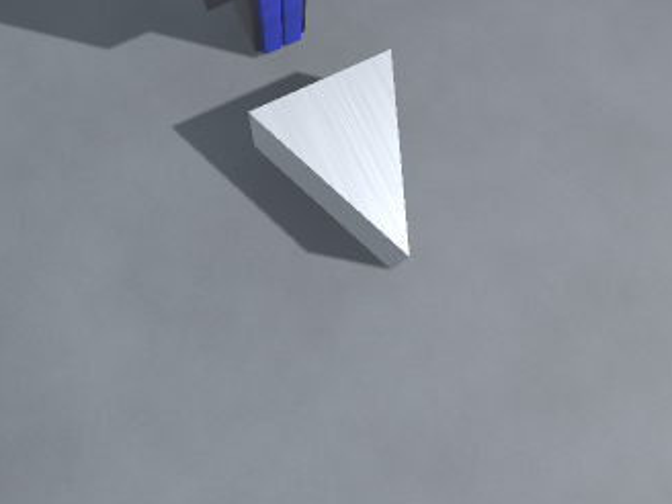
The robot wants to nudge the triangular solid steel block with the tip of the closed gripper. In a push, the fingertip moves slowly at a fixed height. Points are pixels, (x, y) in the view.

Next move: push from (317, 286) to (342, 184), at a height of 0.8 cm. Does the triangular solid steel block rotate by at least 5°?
Yes
